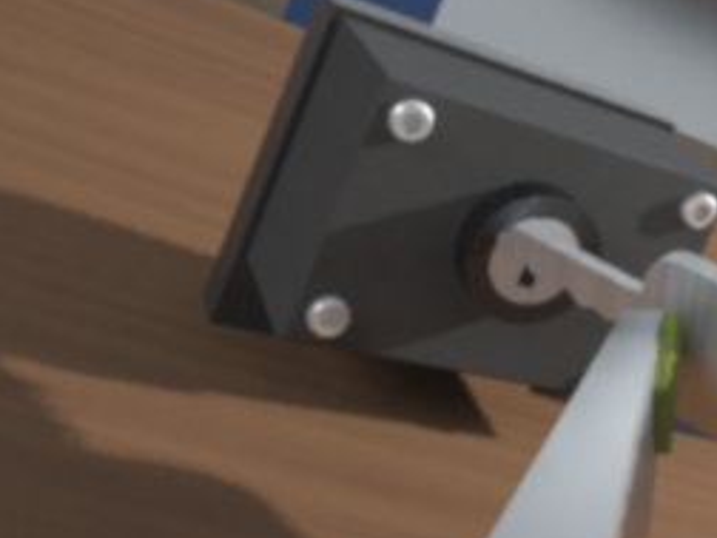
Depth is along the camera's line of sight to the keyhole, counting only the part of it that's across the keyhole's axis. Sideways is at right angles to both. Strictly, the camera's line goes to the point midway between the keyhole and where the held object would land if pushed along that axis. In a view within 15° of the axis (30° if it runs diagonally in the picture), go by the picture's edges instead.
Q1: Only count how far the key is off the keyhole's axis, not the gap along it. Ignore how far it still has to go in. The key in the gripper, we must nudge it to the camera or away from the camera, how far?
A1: Away from the camera, 7.1 mm.
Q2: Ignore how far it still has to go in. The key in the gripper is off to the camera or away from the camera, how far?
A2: To the camera, 7.1 mm.
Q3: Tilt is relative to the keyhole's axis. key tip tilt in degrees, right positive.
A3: -20
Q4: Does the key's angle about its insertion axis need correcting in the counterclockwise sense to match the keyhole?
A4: No.
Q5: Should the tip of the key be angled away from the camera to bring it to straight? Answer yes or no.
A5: yes
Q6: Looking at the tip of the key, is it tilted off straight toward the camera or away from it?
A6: Toward
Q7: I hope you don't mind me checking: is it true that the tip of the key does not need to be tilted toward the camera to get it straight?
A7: Yes
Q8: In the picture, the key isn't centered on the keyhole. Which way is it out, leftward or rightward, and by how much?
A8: Leftward, 1.7 mm
